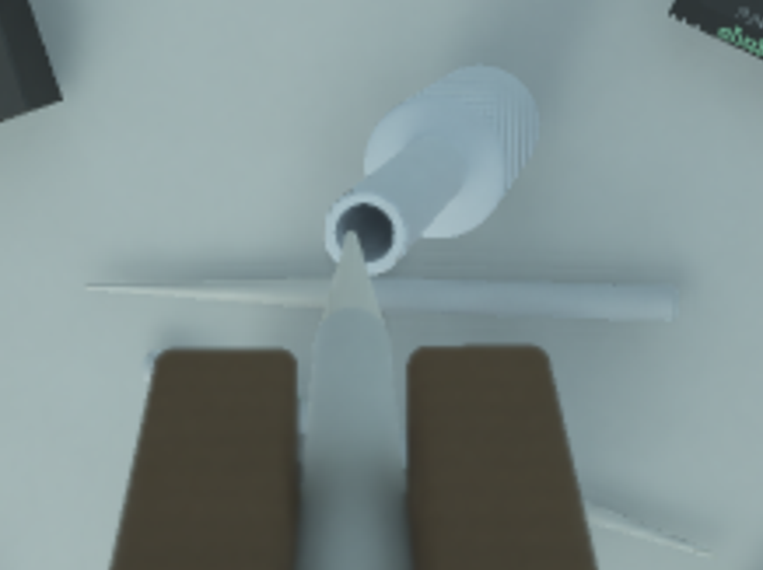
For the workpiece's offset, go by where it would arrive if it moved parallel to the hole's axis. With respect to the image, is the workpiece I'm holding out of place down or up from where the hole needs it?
up
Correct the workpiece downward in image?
Yes
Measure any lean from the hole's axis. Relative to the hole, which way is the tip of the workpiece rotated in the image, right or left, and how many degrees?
Left, 11.7 degrees
